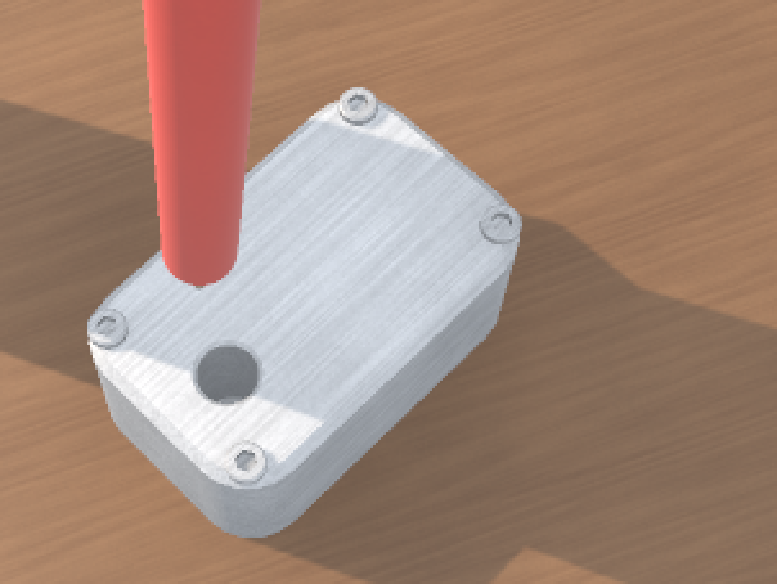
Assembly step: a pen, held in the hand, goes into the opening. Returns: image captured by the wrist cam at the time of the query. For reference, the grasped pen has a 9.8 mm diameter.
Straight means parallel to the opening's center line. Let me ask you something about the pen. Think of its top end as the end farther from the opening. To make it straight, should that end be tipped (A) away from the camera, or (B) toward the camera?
A
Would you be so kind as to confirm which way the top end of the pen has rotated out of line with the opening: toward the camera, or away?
Toward
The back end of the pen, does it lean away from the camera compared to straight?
No
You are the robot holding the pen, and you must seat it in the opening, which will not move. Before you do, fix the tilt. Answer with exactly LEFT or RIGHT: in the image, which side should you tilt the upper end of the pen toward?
LEFT
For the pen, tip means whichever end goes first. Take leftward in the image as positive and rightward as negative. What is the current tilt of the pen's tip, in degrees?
2°
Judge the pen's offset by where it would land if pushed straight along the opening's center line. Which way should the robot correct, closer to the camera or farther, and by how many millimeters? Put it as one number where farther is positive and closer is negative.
+3.6 mm
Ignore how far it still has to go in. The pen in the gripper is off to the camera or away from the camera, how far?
To the camera, 3.6 mm.
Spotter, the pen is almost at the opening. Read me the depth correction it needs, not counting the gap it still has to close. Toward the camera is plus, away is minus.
-3.6 mm
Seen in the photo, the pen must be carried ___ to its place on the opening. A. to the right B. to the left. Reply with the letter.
A
